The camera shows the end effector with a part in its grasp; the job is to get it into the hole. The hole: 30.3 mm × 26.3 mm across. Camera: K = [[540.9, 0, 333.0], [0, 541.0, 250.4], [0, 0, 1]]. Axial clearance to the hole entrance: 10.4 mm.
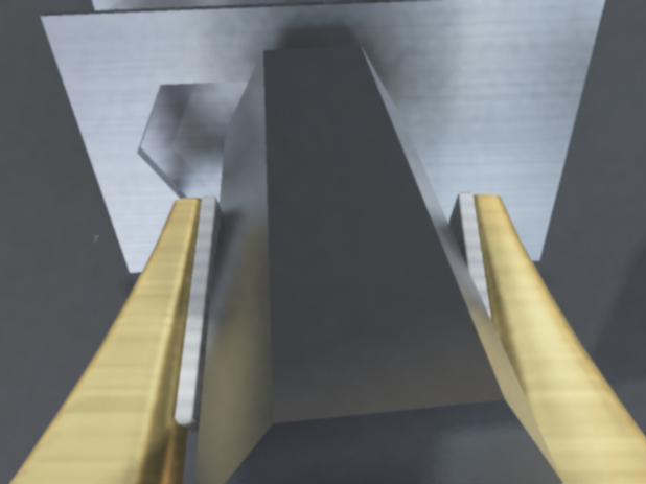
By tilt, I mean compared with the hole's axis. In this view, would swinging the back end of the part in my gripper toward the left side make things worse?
No
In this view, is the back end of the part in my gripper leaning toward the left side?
No
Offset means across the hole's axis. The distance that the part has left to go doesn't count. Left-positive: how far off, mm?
-16 mm
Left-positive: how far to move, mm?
16 mm
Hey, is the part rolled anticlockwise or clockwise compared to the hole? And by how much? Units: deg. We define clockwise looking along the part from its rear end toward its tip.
clockwise, 1.3°
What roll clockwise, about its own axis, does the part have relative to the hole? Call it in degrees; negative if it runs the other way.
1.3
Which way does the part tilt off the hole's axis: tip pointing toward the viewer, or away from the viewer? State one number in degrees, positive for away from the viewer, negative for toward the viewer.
-0.9
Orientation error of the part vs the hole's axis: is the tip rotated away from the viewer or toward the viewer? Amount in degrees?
toward, 0.9°
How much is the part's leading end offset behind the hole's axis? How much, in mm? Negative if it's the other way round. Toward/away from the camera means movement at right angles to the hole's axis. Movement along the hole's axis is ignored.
-15
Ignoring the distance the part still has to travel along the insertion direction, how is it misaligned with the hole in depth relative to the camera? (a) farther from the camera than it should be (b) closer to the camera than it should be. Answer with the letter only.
b
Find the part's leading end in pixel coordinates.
[315, 125]
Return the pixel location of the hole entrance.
[215, 150]
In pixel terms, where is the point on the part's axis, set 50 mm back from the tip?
[358, 372]
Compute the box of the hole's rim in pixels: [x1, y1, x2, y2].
[139, 81, 290, 208]
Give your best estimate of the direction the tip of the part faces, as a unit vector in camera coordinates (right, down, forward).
[-0.11, -0.65, 0.76]
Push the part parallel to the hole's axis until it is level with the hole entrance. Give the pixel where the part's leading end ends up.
[316, 100]
